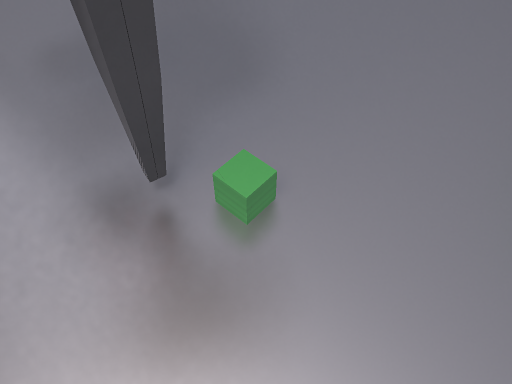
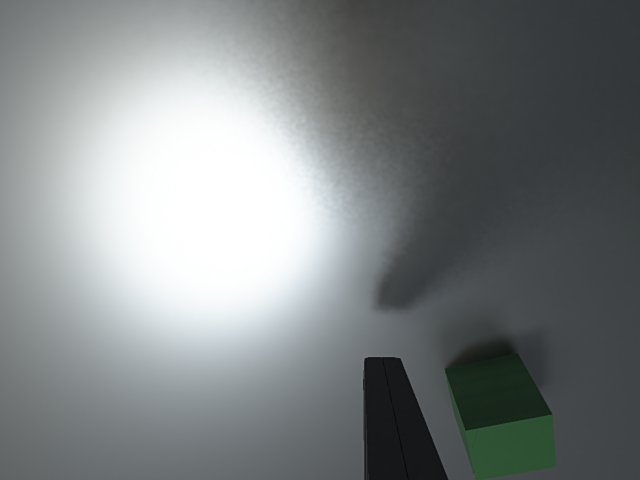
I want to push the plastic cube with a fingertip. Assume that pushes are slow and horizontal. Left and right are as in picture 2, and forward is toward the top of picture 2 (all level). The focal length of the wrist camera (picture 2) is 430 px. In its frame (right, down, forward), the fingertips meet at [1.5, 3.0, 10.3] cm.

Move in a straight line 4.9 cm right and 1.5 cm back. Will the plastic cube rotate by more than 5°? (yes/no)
yes
